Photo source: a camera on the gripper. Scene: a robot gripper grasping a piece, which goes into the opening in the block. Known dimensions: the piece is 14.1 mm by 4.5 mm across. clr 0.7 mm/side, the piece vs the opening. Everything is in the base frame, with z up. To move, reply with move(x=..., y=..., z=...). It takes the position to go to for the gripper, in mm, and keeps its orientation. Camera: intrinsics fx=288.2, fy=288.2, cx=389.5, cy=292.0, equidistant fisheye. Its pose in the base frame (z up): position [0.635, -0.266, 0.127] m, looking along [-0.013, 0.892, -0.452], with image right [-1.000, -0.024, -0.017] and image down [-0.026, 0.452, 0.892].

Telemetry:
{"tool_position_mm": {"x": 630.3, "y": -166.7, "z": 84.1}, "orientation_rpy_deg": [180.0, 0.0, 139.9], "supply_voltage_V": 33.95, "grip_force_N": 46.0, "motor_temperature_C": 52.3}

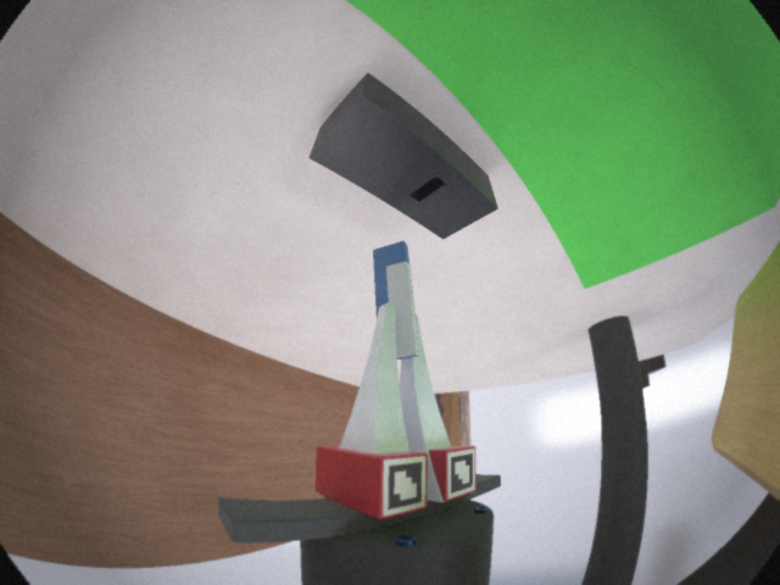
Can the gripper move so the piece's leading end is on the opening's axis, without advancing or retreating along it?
move(x=615.2, y=-180.2, z=84.1)
